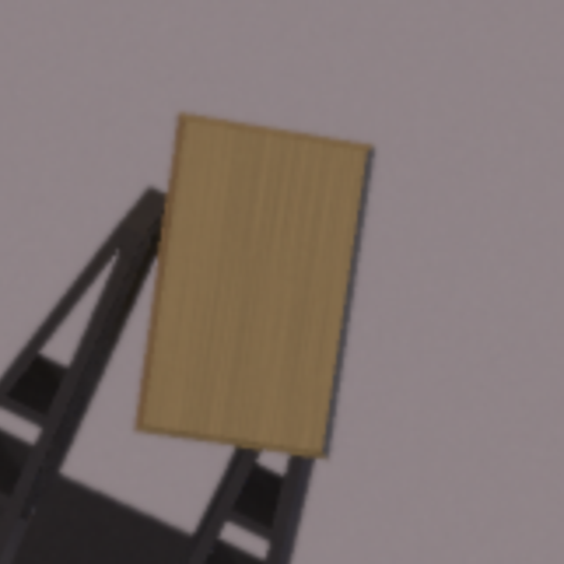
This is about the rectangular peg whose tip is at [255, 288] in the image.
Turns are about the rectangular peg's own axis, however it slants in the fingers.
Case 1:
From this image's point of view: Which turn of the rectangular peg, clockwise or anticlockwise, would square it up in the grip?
Clockwise

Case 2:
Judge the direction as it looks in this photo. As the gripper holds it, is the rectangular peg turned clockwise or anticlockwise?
Anticlockwise

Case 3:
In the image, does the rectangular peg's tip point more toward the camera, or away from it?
Toward

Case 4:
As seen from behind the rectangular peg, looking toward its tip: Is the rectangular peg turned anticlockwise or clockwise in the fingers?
Clockwise
